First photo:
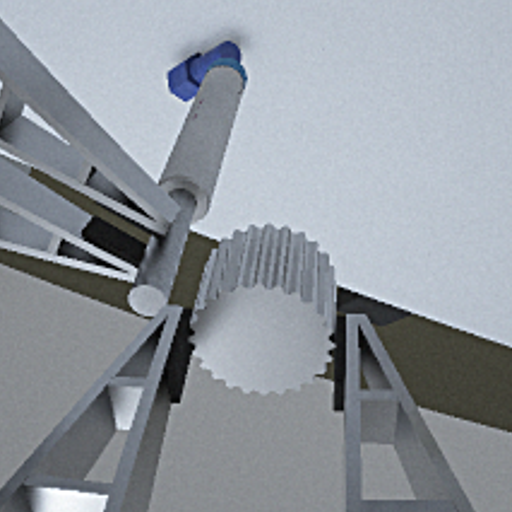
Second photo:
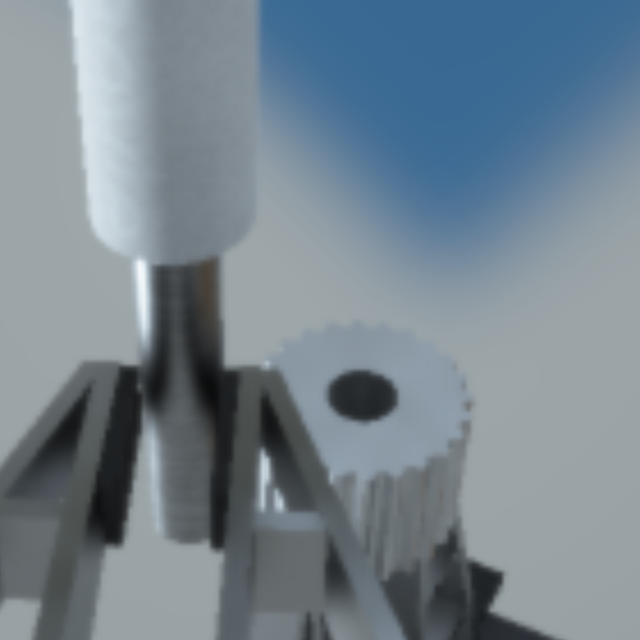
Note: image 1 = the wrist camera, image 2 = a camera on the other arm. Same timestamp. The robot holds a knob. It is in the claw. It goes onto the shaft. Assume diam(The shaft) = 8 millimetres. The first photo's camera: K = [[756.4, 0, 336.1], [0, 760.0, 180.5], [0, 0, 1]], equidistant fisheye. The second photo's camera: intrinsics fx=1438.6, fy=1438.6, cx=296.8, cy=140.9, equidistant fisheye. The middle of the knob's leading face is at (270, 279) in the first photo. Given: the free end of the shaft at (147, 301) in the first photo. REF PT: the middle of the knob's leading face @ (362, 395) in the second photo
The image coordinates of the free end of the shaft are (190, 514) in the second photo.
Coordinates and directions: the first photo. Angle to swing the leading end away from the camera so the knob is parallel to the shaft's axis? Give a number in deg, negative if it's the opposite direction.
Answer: 1
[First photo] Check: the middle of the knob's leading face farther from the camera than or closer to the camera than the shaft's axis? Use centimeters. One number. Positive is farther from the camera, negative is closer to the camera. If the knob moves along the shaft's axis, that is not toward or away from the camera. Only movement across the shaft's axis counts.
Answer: -1.32
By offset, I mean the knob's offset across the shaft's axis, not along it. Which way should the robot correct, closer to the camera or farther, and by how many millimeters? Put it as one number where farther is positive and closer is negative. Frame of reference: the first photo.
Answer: +13.2 mm
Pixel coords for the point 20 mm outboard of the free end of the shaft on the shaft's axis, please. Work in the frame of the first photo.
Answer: (125, 367)
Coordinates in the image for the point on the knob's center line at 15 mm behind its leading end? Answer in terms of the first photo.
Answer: (263, 329)
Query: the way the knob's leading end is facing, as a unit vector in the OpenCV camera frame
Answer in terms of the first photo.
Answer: [0.01, -0.48, 0.88]
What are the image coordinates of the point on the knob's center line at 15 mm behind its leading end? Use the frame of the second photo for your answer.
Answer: (354, 481)
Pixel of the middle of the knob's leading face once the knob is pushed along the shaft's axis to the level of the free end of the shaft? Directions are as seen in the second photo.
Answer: (362, 390)
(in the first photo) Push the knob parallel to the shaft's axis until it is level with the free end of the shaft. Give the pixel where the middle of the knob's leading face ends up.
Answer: (270, 276)
